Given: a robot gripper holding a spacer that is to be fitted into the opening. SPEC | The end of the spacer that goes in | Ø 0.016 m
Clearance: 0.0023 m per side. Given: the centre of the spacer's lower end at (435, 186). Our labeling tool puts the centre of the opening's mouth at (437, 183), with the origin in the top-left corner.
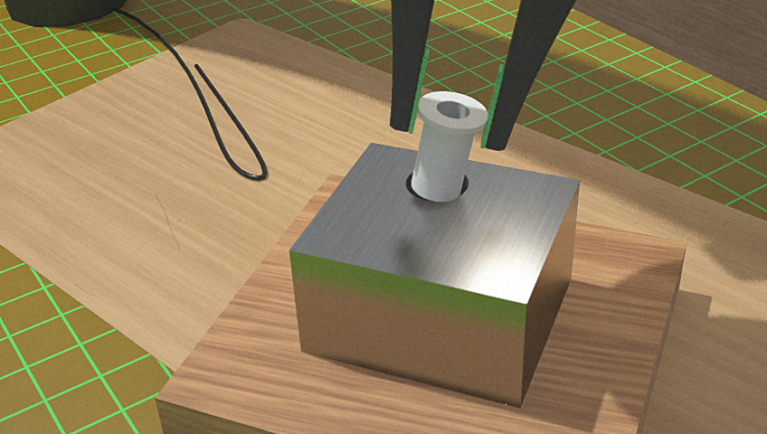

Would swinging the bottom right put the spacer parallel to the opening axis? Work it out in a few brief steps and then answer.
Bottom at (435, 186)
20 mm back along its center line: (447, 134)
If it were straight, that would be at (435, 133)
The difference has a component of 12.4 px right
At about 3.26 px/mm, that's 12.4 / 3.26 = 3.8 mm
Its upper end leans asin(3.8 / 20) = 11° that way, so its bottom points left
=> Yes
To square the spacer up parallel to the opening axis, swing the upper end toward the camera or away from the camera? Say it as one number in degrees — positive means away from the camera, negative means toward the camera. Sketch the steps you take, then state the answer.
If it were straight, the spacer would be seen about 56° from end-on
It's seen about 56° from end-on
Its upper end leans 56 - 56 = 0°
=> 0
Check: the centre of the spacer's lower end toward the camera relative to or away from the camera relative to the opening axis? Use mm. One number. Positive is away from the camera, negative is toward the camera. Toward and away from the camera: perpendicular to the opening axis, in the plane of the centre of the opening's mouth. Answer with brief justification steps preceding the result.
Bottom at (435, 186), opening at (437, 183)
Gap along the axis ≈ 1.7 mm
Pushed straight in, it lands at (436, 191)
Its miss has a component of 8.2 px toward the camera
Scale that way ≈ 1.75 px/mm
Offset = 8.2 / 1.75 = 4.7 mm
=> -4.7
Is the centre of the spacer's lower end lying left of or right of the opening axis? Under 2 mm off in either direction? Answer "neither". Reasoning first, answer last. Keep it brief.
Bottom at (435, 186), opening at (437, 183)
Gap along the axis ≈ 1.7 mm
Pushed straight in, it lands at (436, 191)
Its miss has a component of 1.3 px left
Scale that way ≈ 3.11 px/mm
Offset = 1.3 / 3.11 = 0.4 mm
=> neither
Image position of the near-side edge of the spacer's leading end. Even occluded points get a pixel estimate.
(436, 201)
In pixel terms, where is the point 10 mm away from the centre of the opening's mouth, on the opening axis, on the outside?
(436, 156)
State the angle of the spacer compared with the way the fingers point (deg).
0°
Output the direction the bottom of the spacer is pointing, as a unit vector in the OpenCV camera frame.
[-0.15, 0.79, 0.59]
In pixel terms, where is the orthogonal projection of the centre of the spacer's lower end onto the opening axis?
(437, 178)
